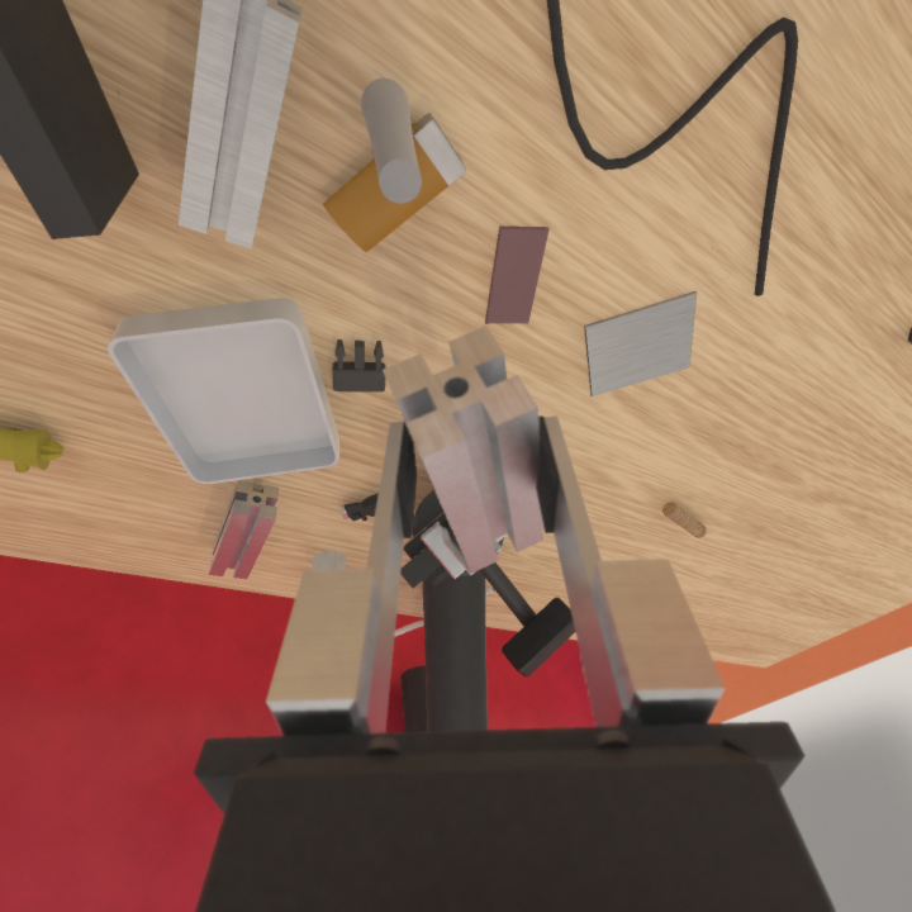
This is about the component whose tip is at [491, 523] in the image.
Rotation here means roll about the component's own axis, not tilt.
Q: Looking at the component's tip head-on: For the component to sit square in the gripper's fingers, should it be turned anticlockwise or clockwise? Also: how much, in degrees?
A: Anticlockwise, 21 deg

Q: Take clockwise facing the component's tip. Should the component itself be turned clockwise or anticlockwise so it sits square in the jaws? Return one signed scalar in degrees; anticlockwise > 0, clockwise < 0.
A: 21

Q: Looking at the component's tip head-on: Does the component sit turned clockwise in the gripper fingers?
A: Yes
